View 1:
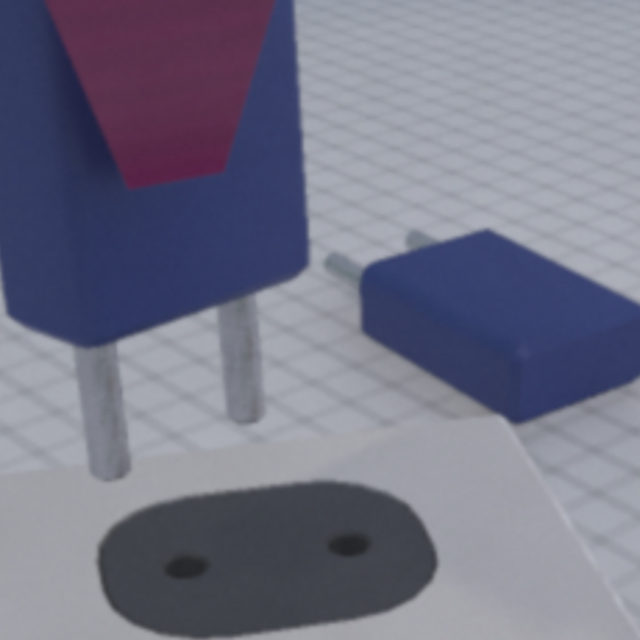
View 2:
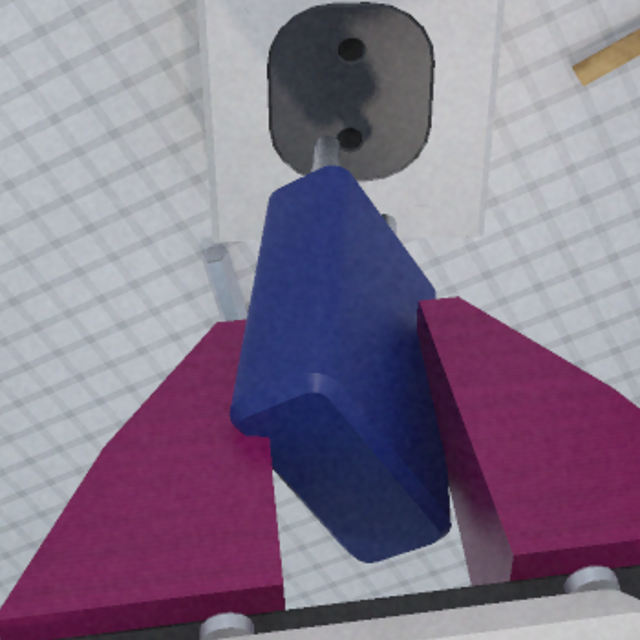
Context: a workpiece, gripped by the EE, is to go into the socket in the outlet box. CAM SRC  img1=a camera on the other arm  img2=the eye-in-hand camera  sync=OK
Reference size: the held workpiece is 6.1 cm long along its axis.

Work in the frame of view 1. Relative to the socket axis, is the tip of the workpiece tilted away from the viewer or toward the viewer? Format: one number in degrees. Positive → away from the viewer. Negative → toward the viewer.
-5
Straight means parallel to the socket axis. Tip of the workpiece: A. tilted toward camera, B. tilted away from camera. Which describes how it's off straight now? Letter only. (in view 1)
A
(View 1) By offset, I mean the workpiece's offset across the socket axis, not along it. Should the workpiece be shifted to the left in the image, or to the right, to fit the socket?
It should be shifted to the right.
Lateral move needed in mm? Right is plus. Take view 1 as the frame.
8.8 mm
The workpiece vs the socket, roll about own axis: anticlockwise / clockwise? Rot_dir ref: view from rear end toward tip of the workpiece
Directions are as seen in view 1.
Anticlockwise
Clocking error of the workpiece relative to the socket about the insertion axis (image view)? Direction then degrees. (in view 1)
CCW 32 deg
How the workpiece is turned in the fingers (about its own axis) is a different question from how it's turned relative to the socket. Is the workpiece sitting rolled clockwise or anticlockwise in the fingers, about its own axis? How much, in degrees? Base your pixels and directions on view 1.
Anticlockwise, 30 degrees
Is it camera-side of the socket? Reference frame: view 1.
Yes.
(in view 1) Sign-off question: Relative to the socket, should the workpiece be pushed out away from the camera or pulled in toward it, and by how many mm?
Out away from the camera, 1.4 mm
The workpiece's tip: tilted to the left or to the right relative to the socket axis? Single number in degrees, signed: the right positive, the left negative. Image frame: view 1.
1
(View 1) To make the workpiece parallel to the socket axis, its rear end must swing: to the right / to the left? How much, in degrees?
Right, 1 degree
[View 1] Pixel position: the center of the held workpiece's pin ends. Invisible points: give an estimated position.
x=180, y=445
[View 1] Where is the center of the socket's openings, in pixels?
x=267, y=554
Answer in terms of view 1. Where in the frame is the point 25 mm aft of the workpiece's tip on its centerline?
x=156, y=219
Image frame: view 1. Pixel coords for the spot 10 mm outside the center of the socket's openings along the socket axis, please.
x=263, y=478
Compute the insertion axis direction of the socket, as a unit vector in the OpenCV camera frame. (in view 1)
[-0.02, 0.82, 0.57]
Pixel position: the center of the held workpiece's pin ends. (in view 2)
x=356, y=184
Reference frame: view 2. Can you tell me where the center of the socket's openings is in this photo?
x=350, y=96
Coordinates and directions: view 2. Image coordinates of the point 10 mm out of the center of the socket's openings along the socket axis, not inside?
x=354, y=124
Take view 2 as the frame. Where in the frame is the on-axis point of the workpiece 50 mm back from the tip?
x=346, y=410
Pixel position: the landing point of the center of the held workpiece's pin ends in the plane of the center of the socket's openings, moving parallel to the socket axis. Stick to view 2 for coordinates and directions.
x=351, y=137
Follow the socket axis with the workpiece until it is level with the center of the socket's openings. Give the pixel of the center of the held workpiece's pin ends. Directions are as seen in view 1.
x=190, y=565
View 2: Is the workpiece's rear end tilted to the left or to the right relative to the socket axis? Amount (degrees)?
Left, 6 degrees
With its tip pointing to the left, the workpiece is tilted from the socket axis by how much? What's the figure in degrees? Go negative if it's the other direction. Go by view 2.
-6
